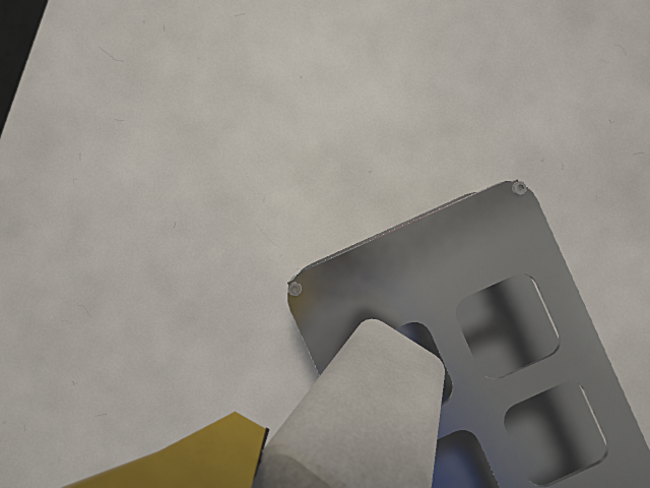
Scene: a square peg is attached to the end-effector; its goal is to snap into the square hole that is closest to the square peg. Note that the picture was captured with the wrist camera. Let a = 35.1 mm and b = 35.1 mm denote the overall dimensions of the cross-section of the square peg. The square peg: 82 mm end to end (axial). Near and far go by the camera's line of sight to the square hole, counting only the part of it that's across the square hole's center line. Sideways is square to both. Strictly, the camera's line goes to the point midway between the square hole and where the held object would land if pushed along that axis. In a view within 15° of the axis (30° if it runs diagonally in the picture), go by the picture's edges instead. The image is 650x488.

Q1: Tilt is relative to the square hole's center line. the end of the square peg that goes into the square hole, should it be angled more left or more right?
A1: left
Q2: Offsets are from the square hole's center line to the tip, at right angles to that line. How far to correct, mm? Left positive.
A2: -5 mm
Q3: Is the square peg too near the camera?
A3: Yes
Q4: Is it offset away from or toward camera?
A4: Toward
